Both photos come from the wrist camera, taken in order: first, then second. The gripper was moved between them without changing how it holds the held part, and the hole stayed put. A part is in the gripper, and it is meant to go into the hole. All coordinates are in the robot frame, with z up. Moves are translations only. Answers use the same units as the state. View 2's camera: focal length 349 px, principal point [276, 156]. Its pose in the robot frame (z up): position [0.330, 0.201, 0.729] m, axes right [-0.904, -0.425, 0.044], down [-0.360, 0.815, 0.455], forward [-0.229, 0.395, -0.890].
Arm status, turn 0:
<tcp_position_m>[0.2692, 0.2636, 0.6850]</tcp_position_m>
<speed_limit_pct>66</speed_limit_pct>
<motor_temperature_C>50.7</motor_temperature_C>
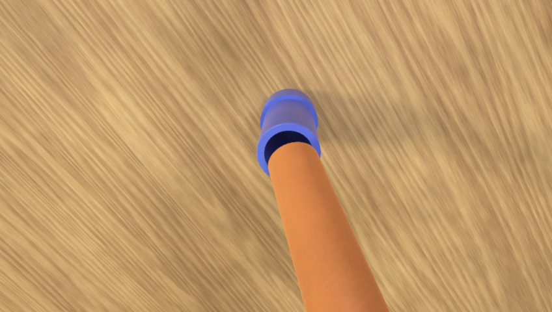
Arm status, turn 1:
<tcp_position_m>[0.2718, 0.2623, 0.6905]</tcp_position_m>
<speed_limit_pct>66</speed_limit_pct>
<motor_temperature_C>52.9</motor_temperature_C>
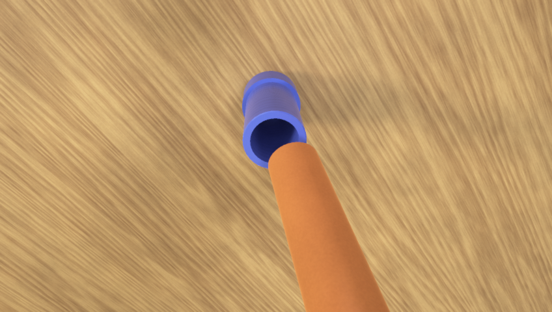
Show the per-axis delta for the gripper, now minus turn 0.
[0.0026, -0.0013, 0.0055]

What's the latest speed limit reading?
66%
